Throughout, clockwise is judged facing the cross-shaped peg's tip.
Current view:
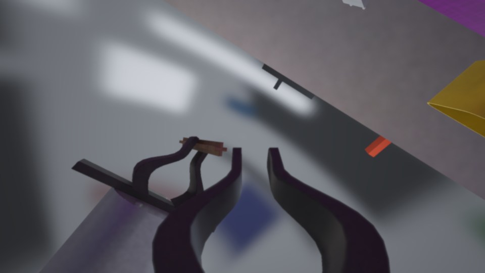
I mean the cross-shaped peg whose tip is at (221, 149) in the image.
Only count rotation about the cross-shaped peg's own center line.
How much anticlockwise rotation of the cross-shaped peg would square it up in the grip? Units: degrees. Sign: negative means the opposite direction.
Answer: -31
